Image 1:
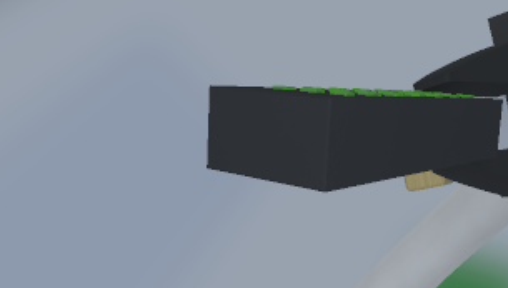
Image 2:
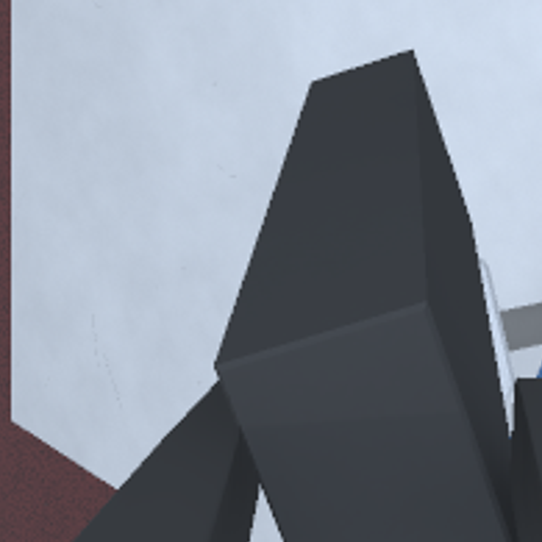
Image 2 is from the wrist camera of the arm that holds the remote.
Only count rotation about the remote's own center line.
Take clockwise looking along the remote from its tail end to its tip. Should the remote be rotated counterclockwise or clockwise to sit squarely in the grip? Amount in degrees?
19.8° clockwise
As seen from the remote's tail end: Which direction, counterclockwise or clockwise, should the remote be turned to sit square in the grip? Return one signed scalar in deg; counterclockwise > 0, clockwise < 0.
-19.8
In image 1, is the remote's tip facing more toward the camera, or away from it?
Toward
